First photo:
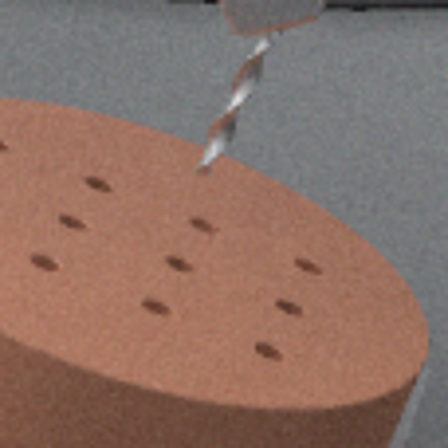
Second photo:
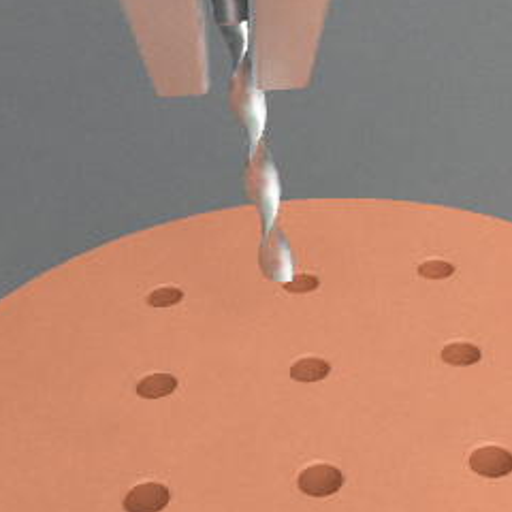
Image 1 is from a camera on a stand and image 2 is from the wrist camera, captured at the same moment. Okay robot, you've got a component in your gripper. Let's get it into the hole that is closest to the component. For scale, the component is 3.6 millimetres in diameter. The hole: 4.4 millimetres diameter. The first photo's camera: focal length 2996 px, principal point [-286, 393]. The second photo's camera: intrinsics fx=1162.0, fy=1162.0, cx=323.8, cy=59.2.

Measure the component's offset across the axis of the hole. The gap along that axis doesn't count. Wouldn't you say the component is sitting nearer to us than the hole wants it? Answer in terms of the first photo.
No
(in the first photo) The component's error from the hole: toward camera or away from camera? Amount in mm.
Away from camera, 2.5 mm.
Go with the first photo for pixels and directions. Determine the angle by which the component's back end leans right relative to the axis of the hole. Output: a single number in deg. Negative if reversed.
4
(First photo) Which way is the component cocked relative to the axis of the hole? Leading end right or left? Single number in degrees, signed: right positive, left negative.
-4
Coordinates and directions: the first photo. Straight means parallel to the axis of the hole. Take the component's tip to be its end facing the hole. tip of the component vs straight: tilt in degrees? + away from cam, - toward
-3°
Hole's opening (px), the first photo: [181, 264]
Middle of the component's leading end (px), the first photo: [202, 172]
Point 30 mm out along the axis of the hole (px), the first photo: [251, 80]
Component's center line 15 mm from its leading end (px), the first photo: [245, 81]
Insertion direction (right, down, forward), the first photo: [-0.25, 0.84, 0.48]
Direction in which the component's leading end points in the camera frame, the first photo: [-0.34, 0.83, 0.44]
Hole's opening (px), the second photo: [309, 367]
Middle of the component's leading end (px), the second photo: [278, 277]
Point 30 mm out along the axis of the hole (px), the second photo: [287, 123]
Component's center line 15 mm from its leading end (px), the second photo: [255, 145]
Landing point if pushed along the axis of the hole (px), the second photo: [288, 381]
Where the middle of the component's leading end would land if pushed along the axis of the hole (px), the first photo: [171, 253]
